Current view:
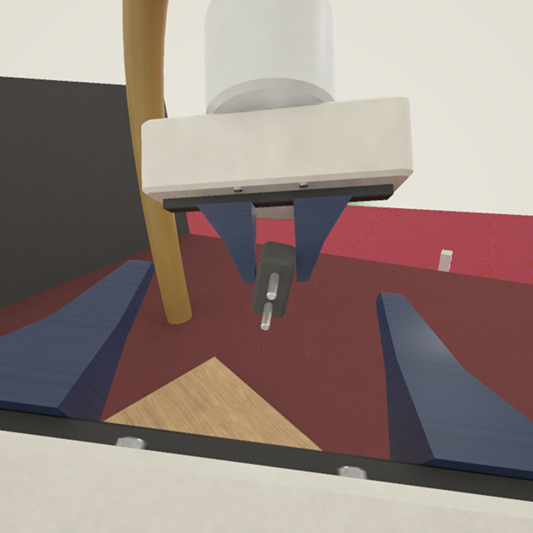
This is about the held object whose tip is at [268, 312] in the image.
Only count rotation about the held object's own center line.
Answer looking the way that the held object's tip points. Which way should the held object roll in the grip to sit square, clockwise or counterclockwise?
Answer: Clockwise
